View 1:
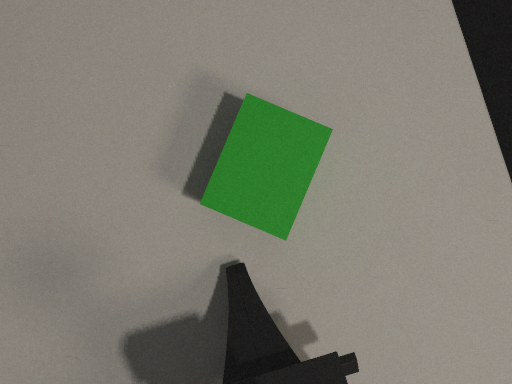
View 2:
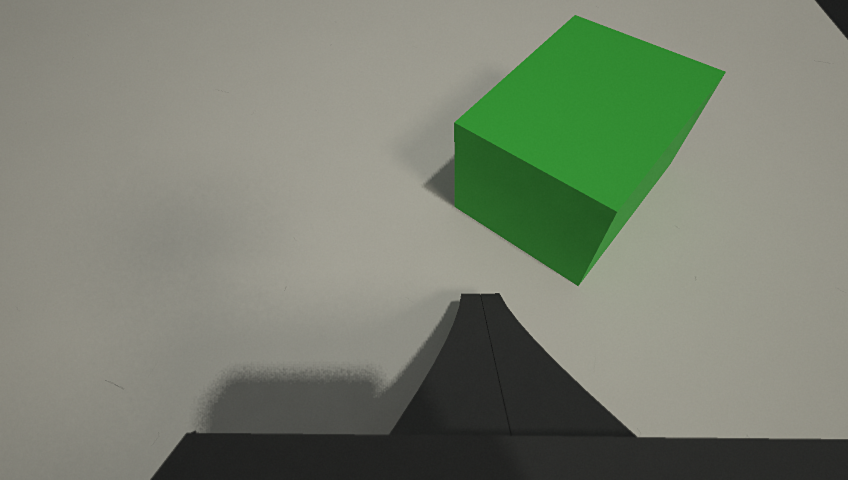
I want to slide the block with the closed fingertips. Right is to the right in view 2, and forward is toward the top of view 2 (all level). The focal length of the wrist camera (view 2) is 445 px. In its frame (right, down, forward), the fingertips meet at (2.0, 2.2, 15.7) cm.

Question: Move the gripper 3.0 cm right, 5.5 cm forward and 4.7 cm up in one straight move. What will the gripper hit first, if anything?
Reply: The block
